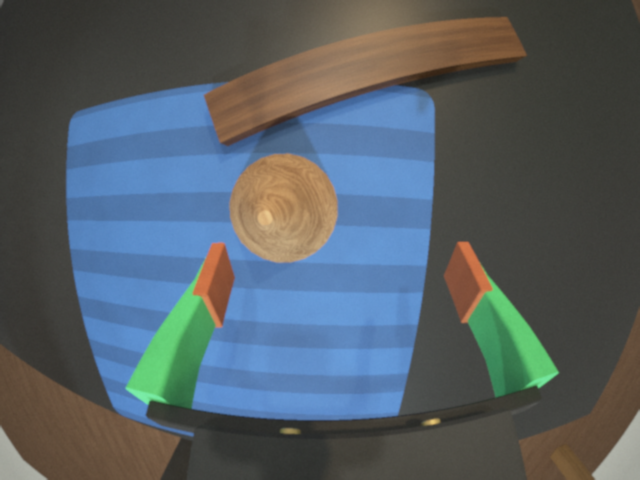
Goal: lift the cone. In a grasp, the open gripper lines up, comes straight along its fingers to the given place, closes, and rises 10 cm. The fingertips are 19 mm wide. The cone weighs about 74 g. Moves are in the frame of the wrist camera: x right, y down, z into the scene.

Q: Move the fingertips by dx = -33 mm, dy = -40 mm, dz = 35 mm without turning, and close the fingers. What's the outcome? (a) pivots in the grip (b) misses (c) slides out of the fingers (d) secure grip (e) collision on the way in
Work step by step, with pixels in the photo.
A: Open fingertips: (197, 186) and (365, 182)
Their height above the table: 49 mm
Way in: clear.
The fingers overlap it by 25 mm from their tips.
They meet a corner or a slope.
That's too steep for friction to hold.
Answer: c
